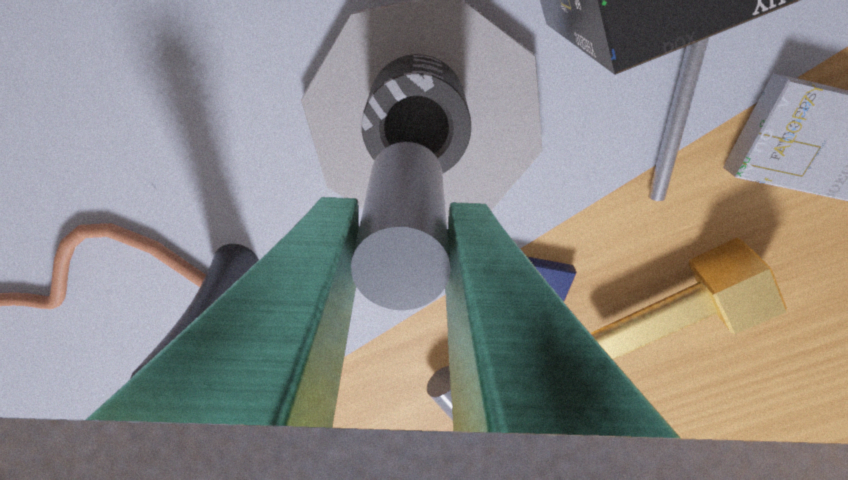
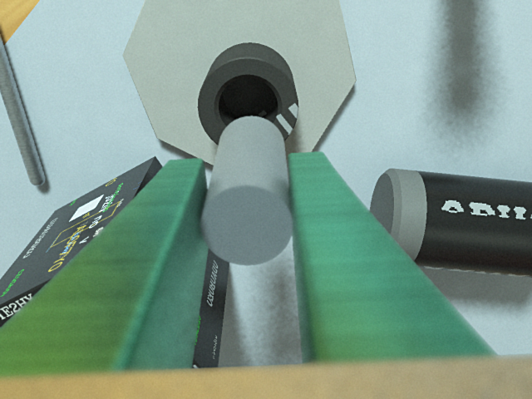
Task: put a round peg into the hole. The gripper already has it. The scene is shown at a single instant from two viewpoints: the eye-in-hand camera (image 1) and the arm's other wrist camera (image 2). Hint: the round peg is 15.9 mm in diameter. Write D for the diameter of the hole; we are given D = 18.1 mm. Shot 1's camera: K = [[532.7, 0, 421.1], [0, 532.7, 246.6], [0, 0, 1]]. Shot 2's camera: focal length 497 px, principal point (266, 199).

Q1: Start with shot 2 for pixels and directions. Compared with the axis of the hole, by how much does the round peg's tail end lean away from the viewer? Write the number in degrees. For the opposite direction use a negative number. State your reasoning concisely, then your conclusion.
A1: Tip at (251, 148)
30 mm back along its center line: (248, 205)
If it were straight, that would be at (248, 205)
The difference has a component of 0.0 px away from the viewer
At about 4.73 px/mm, that's 0.0 / 4.73 = 0.0 mm
Its tail end leans asin(0.0 / 30) = 0° that way
Answer: 0

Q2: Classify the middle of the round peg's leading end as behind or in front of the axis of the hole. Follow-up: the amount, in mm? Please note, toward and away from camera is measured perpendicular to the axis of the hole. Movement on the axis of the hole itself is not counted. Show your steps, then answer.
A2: Shot 2: tip at (251, 148), hole at (248, 108)
Shot 1: tip at (406, 176), hole at (416, 129)
Let g be the gap along the axis, d the offset away from shot 2's camera, and s the offset to the right in shot 2
s ≈ 1.8 mm
In shot 2 it looks 9.1 mm out along the axis: 0.28 g + 0.96 d - 0.02 s = 9.1
In shot 1 it looks 10.2 mm out along the axis: 0.31 g - 0.94 d - 0.15 s = 10.2
Solving: g = 33.2 mm, d = -0.2 mm
Answer: 0.2 mm in front

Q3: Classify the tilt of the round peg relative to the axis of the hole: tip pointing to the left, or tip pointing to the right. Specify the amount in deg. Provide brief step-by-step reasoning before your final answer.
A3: Tip at (251, 148)
30 mm back along its center line: (248, 205)
If it were straight, that would be at (248, 205)
The difference has a component of 0.0 px to the left
At about 5.34 px/mm, that's 0.0 / 5.34 = 0.0 mm
Its tail end leans asin(0.0 / 30) = 0° that way
Answer: 0°

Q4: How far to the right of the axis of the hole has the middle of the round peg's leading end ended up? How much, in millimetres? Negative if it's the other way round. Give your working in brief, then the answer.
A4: Tip at (251, 148), hole at (248, 108)
Gap along the axis ≈ 33.1 mm
Pushed straight in, it lands at (254, 108)
Its miss has a component of 6.0 px to the right
Scale that way ≈ 3.33 px/mm
Offset = 6.0 / 3.33 = 1.8 mm
Answer: +1.8

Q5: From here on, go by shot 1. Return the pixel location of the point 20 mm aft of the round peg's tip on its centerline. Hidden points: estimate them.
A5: (404, 218)

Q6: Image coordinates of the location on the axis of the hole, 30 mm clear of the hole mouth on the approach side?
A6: (415, 171)

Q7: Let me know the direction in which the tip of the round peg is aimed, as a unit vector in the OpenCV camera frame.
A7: [0.00, -0.51, 0.86]

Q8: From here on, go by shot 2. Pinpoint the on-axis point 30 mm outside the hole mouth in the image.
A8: (244, 143)

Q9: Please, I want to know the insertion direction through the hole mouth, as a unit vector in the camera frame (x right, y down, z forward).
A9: [0.00, -0.45, 0.89]

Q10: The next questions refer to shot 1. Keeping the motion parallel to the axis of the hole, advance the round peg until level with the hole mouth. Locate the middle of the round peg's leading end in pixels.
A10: (409, 129)

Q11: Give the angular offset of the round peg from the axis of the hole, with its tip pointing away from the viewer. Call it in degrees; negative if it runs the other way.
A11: 0

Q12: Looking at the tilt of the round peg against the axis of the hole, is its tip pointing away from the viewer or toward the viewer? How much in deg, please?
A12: 0°

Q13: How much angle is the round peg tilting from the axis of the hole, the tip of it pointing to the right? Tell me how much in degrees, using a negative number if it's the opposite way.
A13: 0
